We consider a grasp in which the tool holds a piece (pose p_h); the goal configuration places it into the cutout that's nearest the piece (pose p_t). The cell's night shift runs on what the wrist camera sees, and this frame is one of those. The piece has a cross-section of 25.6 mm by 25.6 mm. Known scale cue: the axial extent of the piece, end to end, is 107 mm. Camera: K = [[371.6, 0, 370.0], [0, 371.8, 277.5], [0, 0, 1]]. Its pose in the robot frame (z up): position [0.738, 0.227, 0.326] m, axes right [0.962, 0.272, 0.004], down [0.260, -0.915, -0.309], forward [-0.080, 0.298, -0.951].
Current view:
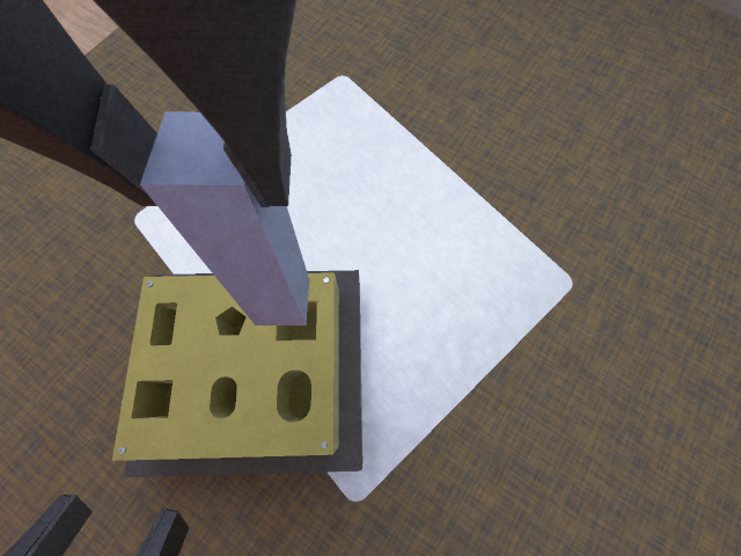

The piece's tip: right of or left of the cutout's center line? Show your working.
Tip at (283, 301), cutout at (296, 320)
Gap along the axis ≈ 58.2 mm
Pushed straight in, it lands at (302, 323)
Its miss has a component of 5.5 px right
Scale that way ≈ 1.5 px/mm
Offset = 5.5 / 1.5 = 3.7 mm
Answer: Right
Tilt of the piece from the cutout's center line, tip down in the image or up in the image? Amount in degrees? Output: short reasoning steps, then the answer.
Tip at (283, 301)
50 mm back along its center line: (258, 253)
If it were straight, that would be at (255, 270)
The difference has a component of 16.9 px up in the image
At about 2.39 px/mm, that's 16.9 / 2.39 = 7.1 mm
Its top leans asin(7.1 / 50) = 8° that way, so its tip points down in the image
Answer: 8° down
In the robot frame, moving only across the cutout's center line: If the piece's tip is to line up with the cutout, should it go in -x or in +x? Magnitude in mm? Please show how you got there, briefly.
Move right ≈ -3.7 mm, along [0.96, 0.27, 0.00]
Move down in the image ≈ -2.0 mm, along [0.27, -0.96, 0.00]
x: -3.7 × 0.96 + -2.0 × 0.27 = -4.1 mm
Answer: 4.1 mm -x
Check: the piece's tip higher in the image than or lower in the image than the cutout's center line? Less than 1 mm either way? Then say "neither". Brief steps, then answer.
Tip at (283, 301), cutout at (296, 320)
Gap along the axis ≈ 58.2 mm
Pushed straight in, it lands at (302, 323)
Its miss has a component of 2.9 px down in the image
Scale that way ≈ 1.48 px/mm
Offset = 2.9 / 1.48 = 2.0 mm
Answer: Lower
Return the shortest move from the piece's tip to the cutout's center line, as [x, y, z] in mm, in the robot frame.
[-4.1, 0.9, 0.0]
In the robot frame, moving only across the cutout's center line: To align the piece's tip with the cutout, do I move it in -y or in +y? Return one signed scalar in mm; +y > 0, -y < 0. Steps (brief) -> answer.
Move right ≈ -3.7 mm, along [0.96, 0.27, 0.00]
Move down in the image ≈ -2.0 mm, along [0.27, -0.96, 0.00]
y: -3.7 × 0.27 + -2.0 × -0.96 = 0.9 mm
Answer: 0.9
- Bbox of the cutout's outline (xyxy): [276, 301, 316, 340]
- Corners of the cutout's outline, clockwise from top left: (278, 302), (316, 301), (315, 339), (276, 340)
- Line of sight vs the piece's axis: 26°
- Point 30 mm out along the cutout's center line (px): (287, 310)
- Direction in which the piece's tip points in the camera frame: [-0.01, 0.44, 0.90]
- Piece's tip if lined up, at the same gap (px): (276, 298)
